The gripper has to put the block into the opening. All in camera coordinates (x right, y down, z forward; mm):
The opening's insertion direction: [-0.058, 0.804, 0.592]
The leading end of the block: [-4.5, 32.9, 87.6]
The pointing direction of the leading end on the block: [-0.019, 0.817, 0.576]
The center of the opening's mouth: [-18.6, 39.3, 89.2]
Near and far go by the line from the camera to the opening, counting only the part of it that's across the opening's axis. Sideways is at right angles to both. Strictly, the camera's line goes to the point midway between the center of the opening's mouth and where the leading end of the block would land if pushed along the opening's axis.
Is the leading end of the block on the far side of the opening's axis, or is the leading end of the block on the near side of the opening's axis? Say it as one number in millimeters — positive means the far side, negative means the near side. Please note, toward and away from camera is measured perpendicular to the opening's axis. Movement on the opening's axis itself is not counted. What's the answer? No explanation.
1
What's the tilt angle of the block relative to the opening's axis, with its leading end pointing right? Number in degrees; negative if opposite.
2
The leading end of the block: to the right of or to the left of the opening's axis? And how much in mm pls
Right, 14 mm
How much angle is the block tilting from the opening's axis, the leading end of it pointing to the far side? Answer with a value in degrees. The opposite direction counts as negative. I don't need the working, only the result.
-1
